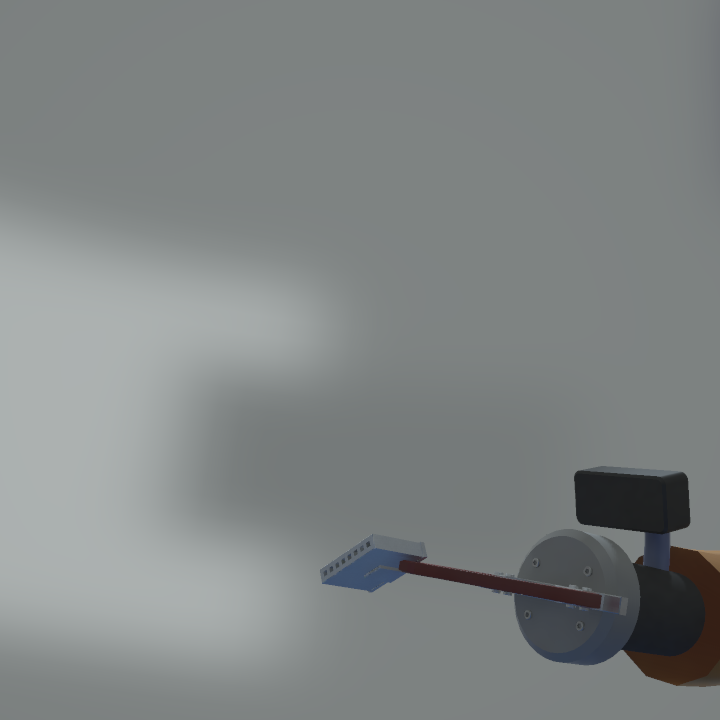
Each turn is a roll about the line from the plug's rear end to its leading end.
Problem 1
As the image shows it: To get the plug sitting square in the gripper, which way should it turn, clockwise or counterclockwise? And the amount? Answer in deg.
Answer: Clockwise, 32°
